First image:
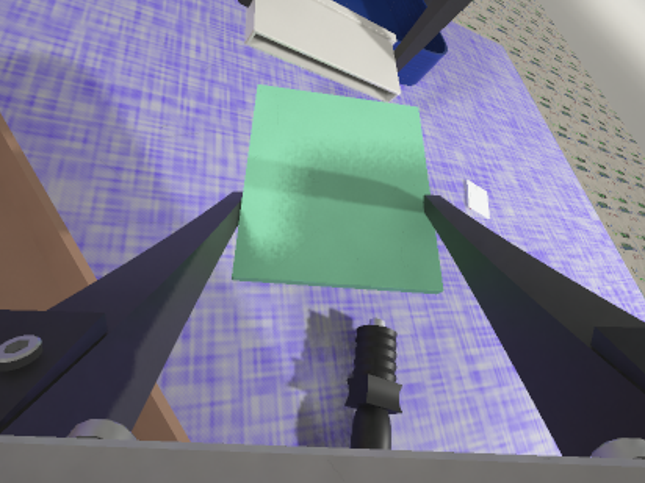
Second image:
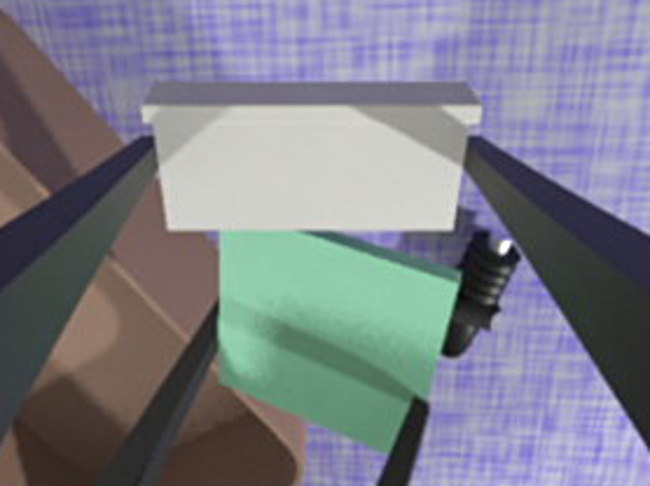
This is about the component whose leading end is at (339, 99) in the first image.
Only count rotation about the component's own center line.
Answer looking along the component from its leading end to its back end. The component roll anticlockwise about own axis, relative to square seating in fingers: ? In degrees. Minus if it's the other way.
11
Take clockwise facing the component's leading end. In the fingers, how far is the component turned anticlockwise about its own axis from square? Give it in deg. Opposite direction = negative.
11
